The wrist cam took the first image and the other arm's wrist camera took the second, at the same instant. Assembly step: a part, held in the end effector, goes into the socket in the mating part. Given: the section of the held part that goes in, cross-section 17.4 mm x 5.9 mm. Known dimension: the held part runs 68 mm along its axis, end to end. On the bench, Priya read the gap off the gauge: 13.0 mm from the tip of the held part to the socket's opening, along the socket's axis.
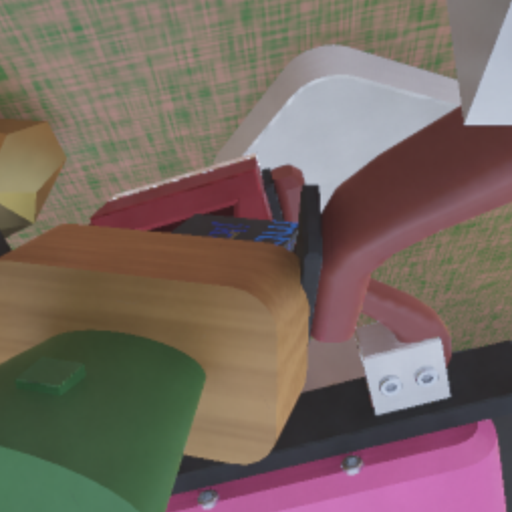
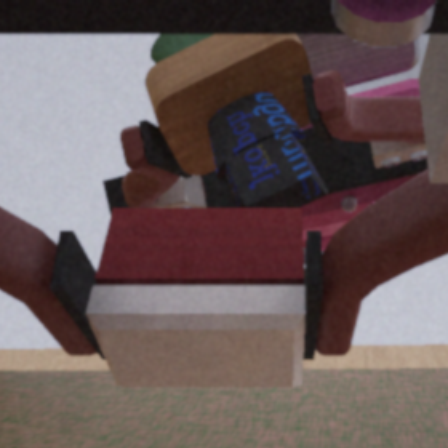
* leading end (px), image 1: [249, 236]
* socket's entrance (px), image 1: [186, 242]
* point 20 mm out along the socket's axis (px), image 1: [173, 273]
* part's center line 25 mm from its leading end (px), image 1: [189, 295]
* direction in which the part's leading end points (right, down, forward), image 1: [0.31, -0.44, 0.84]
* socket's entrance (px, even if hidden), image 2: [213, 247]
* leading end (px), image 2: [283, 202]
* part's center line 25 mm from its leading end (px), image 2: [247, 128]
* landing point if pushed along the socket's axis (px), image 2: [283, 251]
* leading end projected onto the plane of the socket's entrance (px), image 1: [250, 218]
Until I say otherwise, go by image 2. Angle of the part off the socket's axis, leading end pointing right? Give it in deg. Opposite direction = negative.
17
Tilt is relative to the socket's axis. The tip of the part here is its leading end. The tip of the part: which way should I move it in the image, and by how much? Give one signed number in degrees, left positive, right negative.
17°
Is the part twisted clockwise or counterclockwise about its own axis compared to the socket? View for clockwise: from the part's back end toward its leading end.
clockwise
